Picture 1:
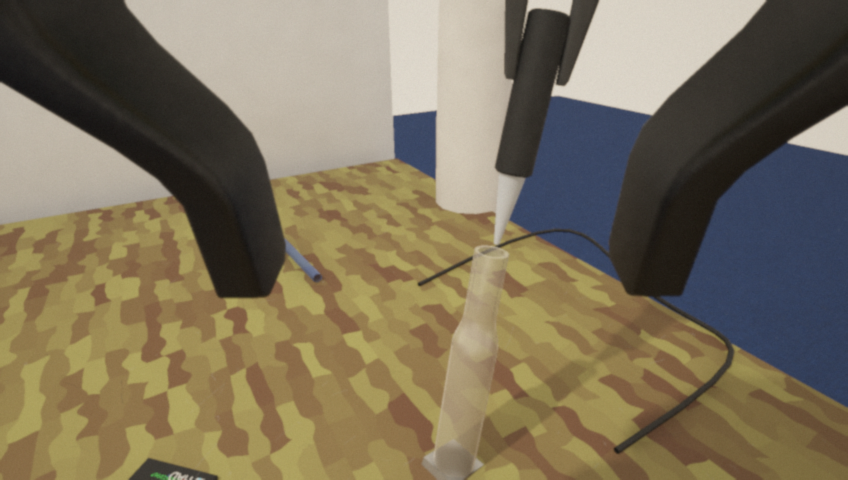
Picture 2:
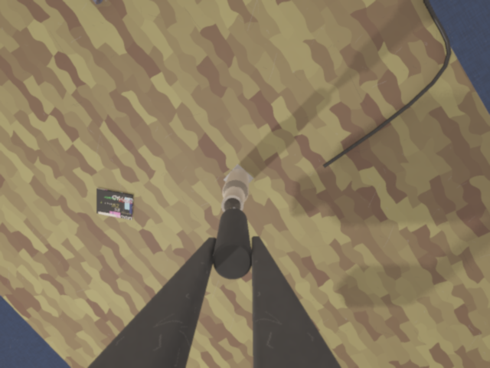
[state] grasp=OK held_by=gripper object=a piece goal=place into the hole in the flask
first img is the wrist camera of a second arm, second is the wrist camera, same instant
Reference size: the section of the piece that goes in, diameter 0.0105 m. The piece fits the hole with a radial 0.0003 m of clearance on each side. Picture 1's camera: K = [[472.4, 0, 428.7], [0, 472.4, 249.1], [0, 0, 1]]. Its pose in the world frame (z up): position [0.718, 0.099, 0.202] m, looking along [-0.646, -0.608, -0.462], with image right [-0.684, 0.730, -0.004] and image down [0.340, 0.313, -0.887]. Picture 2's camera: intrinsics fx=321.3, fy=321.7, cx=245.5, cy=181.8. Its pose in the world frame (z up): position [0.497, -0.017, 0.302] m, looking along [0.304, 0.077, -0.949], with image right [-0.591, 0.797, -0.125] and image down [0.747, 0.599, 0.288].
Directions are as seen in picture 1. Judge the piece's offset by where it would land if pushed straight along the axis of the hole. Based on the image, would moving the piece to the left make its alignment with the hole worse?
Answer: No
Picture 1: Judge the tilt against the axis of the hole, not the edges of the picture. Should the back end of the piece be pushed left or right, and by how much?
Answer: Left, 2°
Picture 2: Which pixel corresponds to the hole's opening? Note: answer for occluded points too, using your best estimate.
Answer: x=232, y=206
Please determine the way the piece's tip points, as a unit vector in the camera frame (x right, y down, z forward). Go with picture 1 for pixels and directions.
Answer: [-0.17, 0.93, 0.34]
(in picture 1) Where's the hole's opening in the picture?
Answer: x=491, y=251
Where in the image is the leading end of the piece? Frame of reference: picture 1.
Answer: x=496, y=243
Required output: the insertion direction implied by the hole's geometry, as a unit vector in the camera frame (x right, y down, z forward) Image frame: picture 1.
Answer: [-0.12, 0.93, 0.36]
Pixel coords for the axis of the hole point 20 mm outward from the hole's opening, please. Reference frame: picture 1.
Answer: x=500, y=205
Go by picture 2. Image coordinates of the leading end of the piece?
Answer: x=234, y=208
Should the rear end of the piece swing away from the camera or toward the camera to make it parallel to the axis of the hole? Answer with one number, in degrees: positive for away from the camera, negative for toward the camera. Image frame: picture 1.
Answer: -2
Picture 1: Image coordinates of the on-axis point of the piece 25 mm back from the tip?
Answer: x=510, y=183
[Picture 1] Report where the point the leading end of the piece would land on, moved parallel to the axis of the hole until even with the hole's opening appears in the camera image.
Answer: x=494, y=252
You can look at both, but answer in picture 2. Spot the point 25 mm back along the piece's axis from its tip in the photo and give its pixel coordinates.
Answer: x=233, y=219
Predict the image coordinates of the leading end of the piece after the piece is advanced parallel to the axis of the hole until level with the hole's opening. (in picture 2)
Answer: x=234, y=207
